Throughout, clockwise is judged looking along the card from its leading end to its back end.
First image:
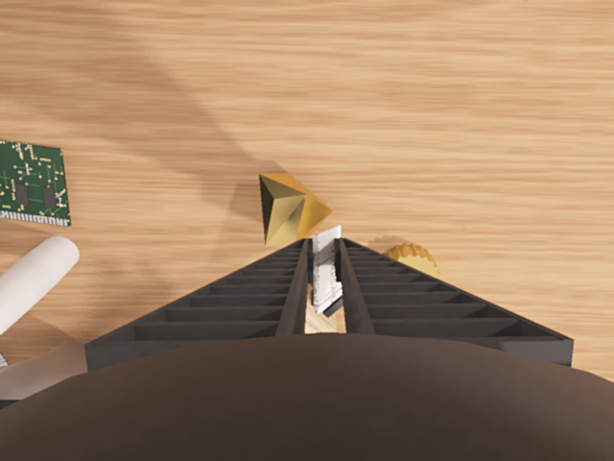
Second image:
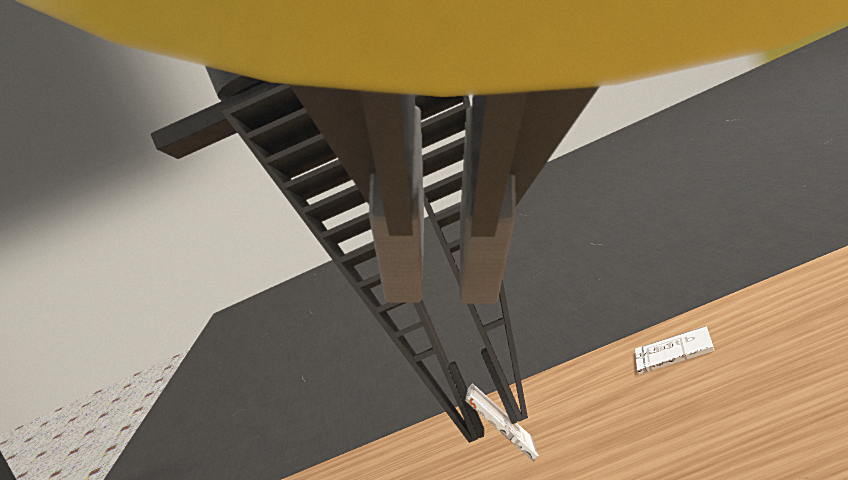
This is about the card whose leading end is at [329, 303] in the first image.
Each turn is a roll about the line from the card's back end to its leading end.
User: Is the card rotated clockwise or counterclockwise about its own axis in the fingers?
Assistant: Counterclockwise
